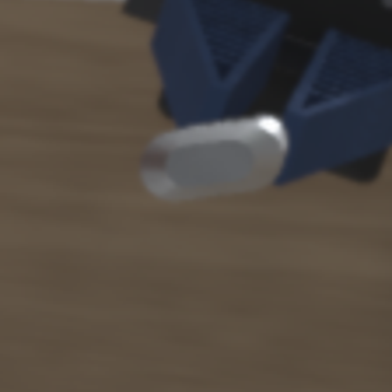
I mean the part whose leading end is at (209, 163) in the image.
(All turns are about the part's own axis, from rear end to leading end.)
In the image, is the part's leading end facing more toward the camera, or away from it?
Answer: toward
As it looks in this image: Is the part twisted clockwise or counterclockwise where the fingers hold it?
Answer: counterclockwise
